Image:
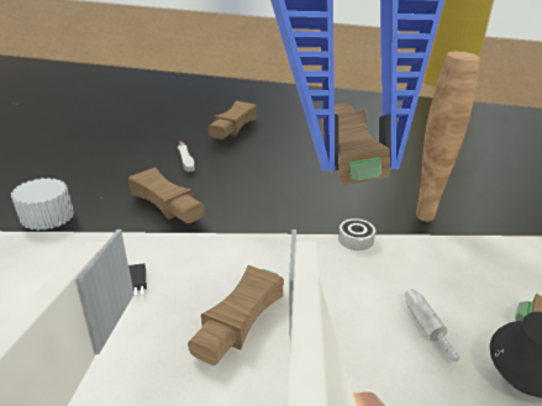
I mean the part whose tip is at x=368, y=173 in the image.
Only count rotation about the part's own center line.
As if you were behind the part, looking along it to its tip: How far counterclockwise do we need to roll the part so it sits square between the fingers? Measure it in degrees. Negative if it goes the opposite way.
10

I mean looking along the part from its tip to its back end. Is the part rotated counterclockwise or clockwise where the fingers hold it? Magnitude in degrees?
Counterclockwise, 10°
